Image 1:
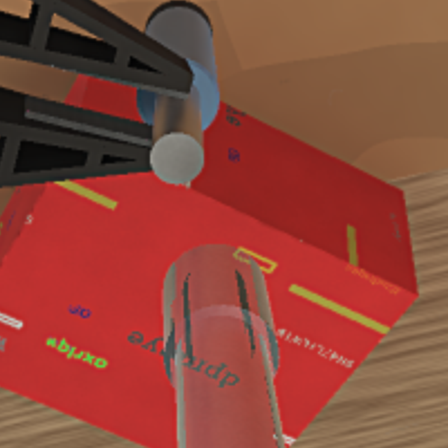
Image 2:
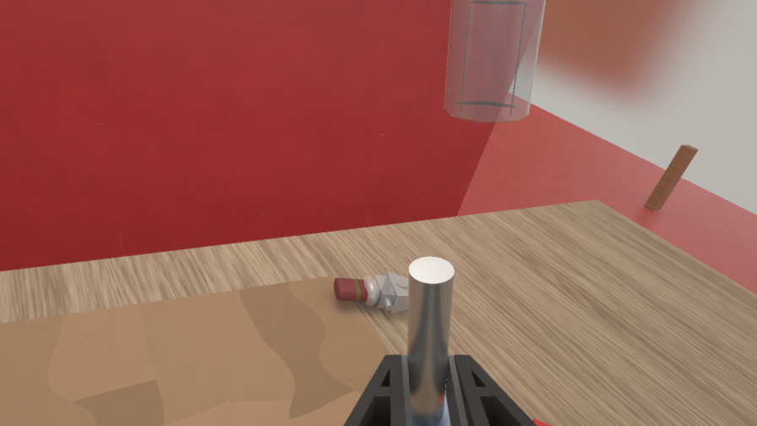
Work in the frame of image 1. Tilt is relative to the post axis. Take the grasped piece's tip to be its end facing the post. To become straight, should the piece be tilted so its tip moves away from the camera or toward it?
It should be tilted so its tip moves away from the camera.
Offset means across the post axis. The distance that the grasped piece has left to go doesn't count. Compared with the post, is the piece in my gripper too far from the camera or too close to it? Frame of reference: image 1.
It's too far from the camera.
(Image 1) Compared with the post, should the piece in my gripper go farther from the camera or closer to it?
It should go closer to the camera.
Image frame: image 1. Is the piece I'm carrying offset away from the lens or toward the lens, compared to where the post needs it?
It's offset away from the lens.
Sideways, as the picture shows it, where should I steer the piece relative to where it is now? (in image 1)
Further left
